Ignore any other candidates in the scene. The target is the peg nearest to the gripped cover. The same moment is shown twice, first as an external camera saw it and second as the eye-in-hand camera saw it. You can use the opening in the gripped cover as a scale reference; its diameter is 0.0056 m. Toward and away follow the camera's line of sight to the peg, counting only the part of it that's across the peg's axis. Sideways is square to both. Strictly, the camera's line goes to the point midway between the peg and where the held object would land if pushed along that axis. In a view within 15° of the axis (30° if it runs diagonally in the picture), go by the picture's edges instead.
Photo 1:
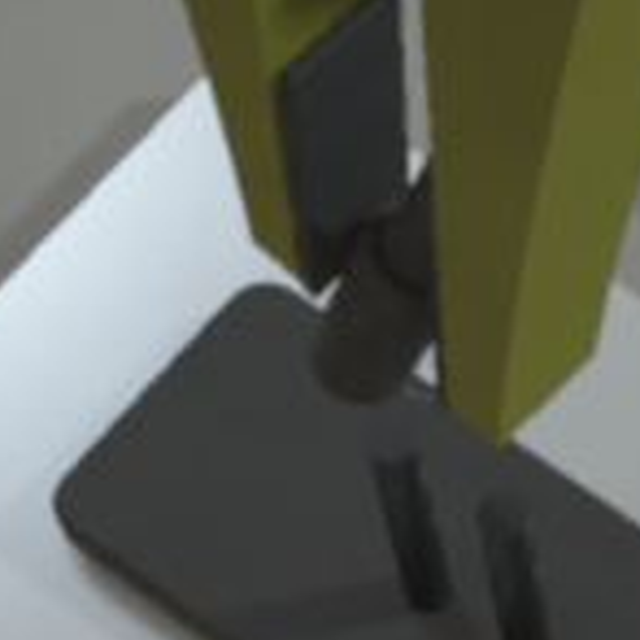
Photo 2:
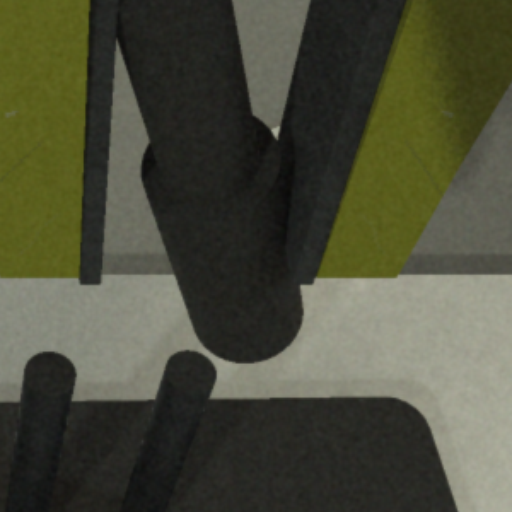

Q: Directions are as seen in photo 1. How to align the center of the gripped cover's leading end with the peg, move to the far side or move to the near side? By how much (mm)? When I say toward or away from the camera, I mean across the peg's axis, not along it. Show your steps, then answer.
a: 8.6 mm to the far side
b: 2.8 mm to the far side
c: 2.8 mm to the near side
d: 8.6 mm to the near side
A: Photo 1: leading end at [359, 356], peg at [391, 437]
Photo 2: leading end at [247, 314], peg at [191, 371]
Let g be the gap along the axis, d the offset away from photo 1's camera, and s the offset to the right in photo 1
s ≈ -1.1 mm
In photo 1 it looks 8.0 mm out along the axis: 0.5 g + 0.87 d = 8.0
In photo 2 it looks 6.7 mm out along the axis: 0.57 g - 0.19 d - 0.8 s = 6.7
Solving: g = 11.1 mm, d = 2.8 mm
Final answer: c

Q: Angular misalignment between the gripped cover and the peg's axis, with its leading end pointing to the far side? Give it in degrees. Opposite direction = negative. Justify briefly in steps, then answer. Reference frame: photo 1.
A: Leading end at [359, 356]
20 mm back along its center line: [411, 269]
If it were straight, that would be at [329, 236]
The difference has a component of 40.3 px to the near side
At about 9.85 px/mm, that's 40.3 / 9.85 = 4.1 mm
Its back end leans asin(4.1 / 20) = 12° that way, so its leading end points to the far side
Final answer: 12

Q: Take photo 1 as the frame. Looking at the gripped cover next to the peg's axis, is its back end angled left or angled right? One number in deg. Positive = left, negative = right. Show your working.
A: Leading end at [359, 356]
20 mm back along its center line: [411, 269]
If it were straight, that would be at [329, 236]
The difference has a component of 72.6 px right
At about 11.52 px/mm, that's 72.6 / 11.52 = 6.3 mm
Its back end leans asin(6.3 / 20) = 18° that way, so its leading end points left
Final answer: -18

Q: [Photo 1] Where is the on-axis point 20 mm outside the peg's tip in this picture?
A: [364, 328]

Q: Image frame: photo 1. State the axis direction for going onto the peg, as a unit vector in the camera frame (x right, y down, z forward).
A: [0.03, 0.35, 0.94]

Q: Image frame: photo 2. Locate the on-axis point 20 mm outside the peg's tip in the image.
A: [236, 243]

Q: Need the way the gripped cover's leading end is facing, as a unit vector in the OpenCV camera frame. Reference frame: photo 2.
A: [0.26, 0.50, 0.83]

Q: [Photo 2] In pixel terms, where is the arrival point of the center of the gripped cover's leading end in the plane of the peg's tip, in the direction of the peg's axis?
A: [221, 379]

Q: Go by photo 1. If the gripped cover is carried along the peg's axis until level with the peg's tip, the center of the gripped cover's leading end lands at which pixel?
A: [373, 415]

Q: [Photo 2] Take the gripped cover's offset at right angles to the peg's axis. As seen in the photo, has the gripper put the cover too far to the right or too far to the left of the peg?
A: It has put it too far to the right.

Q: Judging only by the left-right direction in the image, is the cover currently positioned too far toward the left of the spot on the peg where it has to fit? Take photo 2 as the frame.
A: No
